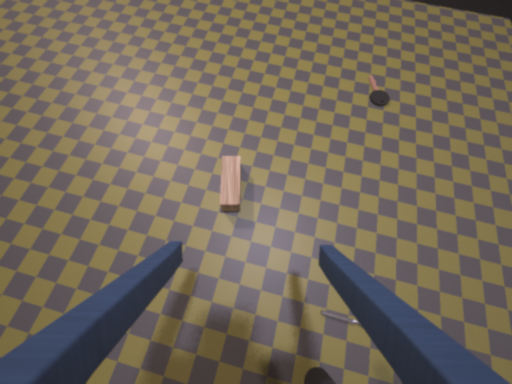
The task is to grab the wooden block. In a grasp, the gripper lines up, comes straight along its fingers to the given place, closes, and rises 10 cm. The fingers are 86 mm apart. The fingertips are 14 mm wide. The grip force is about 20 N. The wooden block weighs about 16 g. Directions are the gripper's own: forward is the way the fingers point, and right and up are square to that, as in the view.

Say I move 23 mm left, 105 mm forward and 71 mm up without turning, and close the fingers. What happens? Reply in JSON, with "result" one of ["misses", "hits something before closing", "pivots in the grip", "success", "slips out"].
{"result": "misses"}

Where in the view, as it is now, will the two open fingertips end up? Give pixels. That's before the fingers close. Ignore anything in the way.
[191, 144] and [273, 147]
